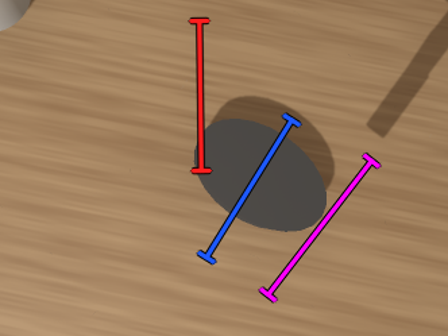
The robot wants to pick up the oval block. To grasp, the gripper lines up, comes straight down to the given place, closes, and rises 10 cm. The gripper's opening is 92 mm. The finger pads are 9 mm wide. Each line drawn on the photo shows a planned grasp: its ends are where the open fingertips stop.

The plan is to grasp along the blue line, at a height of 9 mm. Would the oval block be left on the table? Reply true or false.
false
